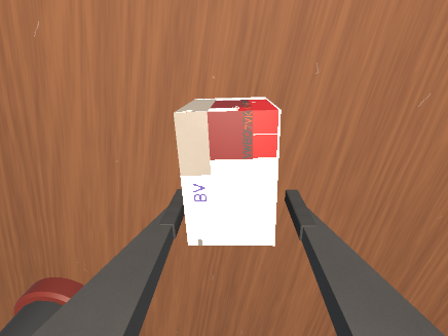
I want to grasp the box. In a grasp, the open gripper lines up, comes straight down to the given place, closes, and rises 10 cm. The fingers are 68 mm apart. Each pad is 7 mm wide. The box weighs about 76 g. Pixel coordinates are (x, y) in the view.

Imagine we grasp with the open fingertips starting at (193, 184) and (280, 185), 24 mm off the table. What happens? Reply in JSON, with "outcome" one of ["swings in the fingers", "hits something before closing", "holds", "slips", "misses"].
{"outcome": "holds"}
